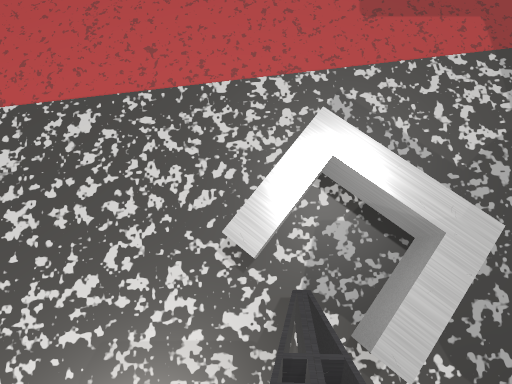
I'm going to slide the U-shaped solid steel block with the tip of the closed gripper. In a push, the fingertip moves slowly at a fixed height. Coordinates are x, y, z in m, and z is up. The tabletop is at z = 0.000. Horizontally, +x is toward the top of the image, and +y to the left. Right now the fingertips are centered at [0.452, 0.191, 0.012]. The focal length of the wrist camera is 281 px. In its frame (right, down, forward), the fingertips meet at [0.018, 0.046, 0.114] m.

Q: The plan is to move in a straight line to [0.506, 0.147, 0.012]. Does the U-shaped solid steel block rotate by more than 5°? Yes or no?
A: No

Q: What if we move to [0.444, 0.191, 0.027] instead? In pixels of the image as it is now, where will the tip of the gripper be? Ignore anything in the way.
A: [306, 334]

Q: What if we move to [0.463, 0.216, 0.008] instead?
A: [240, 276]
